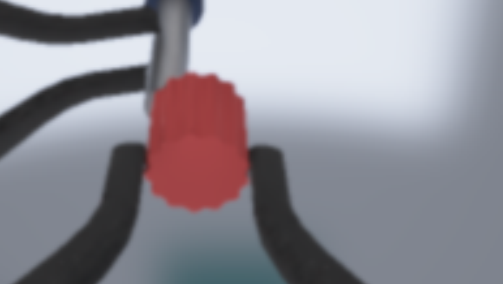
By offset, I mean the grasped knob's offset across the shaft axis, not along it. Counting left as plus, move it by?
6.5 mm

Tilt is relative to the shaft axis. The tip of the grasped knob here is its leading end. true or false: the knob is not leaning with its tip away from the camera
true
